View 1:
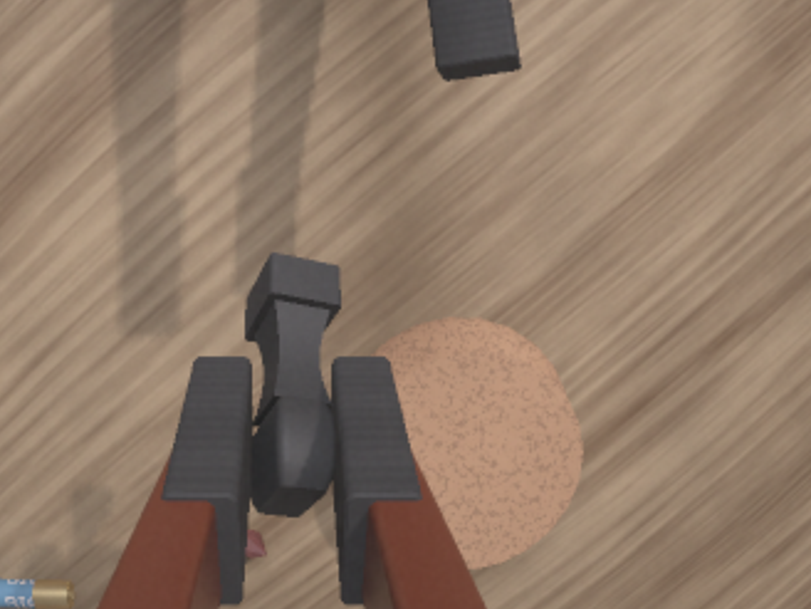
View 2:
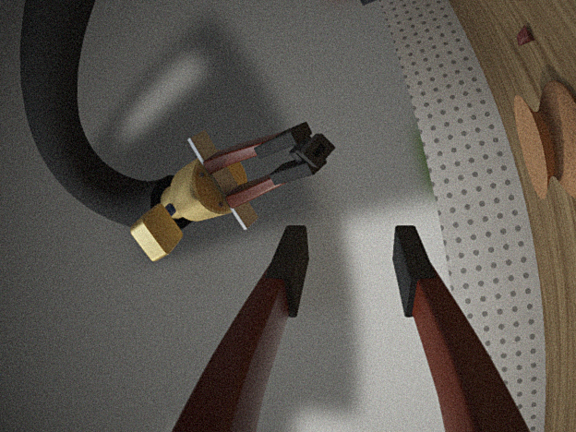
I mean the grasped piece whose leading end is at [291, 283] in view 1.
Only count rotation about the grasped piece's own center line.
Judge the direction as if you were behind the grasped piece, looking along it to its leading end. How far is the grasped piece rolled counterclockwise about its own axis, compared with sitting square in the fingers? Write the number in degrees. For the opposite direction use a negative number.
-19

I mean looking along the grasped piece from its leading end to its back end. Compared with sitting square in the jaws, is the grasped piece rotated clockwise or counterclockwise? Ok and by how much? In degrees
counterclockwise, 19°

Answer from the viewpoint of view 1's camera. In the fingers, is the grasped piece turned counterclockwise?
no

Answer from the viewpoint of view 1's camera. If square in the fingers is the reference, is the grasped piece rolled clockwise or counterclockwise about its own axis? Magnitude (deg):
clockwise, 19°
